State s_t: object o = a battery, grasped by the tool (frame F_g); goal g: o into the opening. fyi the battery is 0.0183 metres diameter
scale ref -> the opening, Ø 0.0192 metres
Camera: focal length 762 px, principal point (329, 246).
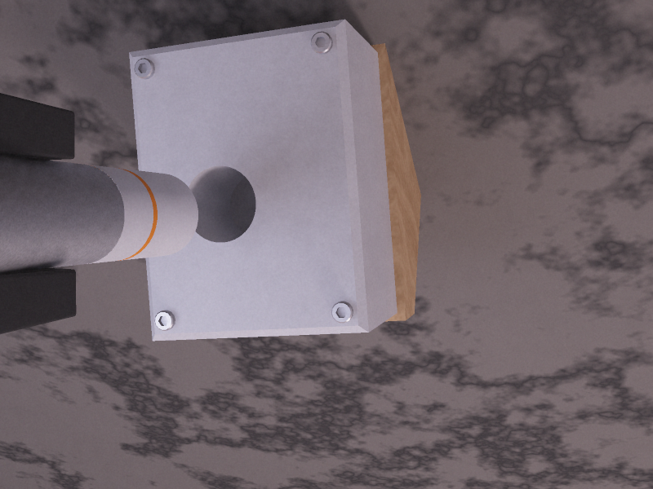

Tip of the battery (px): (161, 214)
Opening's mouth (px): (219, 204)
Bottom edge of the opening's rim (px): (219, 242)
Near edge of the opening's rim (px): (256, 205)
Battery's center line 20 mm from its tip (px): (112, 214)
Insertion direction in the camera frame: [0.26, -0.04, 0.96]
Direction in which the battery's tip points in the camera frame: [0.26, -0.04, 0.96]
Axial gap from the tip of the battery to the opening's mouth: 0.0233 m

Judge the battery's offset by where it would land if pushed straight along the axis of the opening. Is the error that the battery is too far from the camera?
Yes

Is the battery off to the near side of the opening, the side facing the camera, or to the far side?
far

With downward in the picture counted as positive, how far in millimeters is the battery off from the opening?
+2.7 mm

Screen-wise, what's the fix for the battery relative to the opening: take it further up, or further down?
Take it further up on the screen.
